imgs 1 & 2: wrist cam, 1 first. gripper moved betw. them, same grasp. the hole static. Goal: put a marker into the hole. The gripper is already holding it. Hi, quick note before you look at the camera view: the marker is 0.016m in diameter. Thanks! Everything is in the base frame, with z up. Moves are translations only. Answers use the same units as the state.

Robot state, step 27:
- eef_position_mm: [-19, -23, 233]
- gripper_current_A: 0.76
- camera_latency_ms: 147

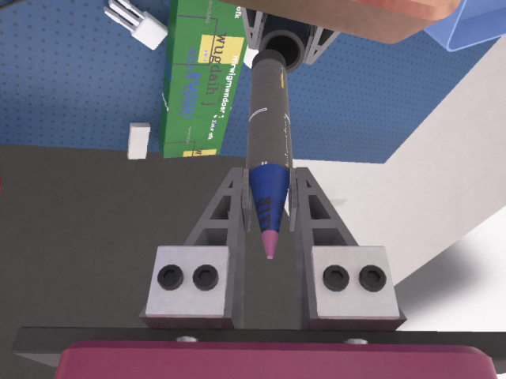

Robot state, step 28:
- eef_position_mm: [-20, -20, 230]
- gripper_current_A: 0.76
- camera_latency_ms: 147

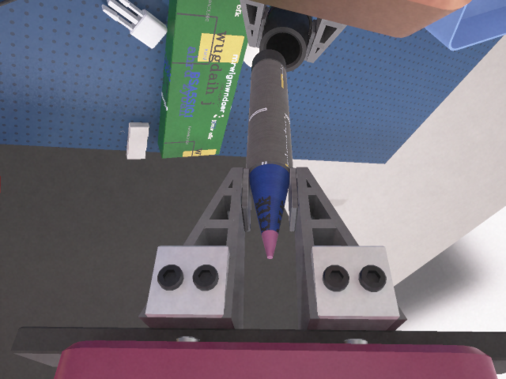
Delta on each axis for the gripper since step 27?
[-1, 3, -3]
